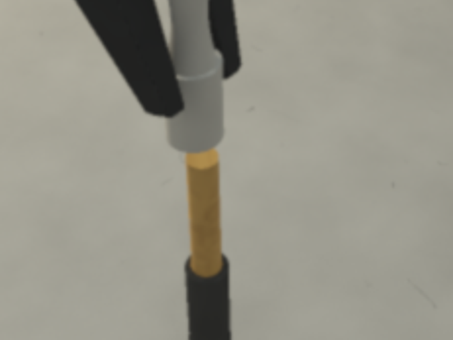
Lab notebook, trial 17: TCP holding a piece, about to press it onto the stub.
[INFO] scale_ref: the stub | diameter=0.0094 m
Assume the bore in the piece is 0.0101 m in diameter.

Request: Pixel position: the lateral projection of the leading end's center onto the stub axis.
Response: [198, 74]
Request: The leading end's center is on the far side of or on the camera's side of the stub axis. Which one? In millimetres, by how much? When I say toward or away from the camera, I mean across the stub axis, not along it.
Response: Camera's side, 22.9 mm
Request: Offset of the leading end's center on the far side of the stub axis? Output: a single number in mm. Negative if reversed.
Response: -22.9
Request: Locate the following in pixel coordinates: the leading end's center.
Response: [194, 134]
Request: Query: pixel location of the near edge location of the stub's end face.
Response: [202, 168]
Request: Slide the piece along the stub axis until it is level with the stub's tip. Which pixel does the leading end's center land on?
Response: [199, 218]
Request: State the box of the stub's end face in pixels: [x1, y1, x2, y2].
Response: [185, 145, 218, 168]
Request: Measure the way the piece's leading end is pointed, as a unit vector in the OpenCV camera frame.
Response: [-0.03, 0.82, 0.57]
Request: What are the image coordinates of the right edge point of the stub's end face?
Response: [218, 155]
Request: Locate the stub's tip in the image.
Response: [202, 156]
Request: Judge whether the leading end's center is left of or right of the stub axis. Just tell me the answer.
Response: Left
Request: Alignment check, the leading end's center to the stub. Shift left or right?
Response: Right
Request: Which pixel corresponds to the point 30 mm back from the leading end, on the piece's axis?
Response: [189, 31]
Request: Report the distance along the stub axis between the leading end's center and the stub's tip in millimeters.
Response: 29.0 mm
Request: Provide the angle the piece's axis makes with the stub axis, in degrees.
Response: 0°
